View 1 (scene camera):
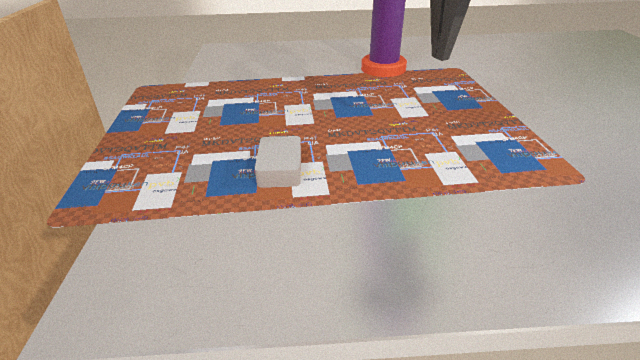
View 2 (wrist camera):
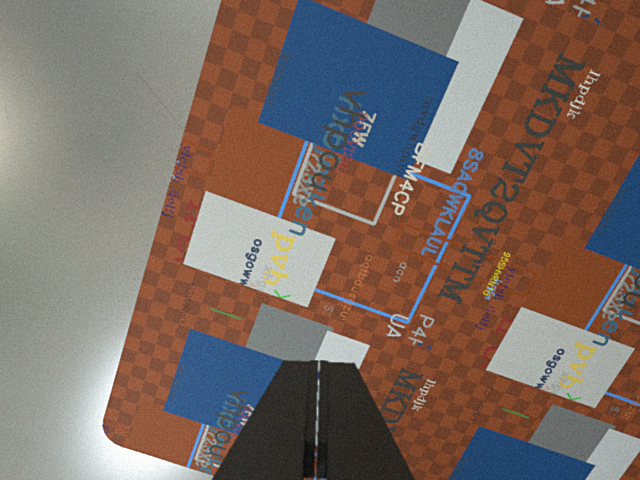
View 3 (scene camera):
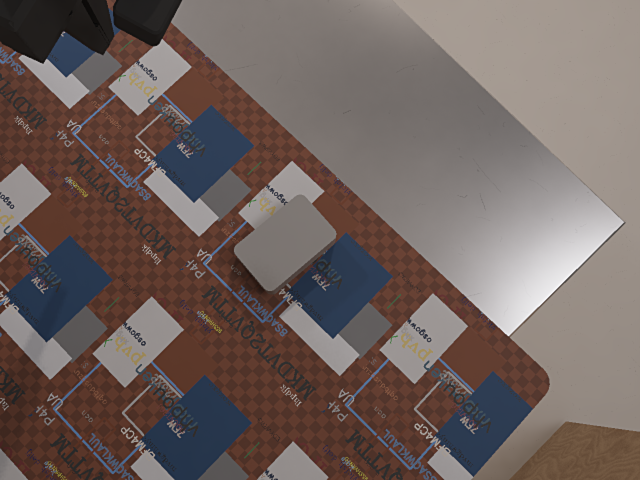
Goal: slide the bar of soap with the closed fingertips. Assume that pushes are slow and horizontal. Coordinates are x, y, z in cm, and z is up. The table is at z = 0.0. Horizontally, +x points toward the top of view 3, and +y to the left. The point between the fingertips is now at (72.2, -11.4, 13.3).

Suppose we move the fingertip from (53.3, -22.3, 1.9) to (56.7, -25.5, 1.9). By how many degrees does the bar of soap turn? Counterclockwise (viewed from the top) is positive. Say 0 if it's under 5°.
21
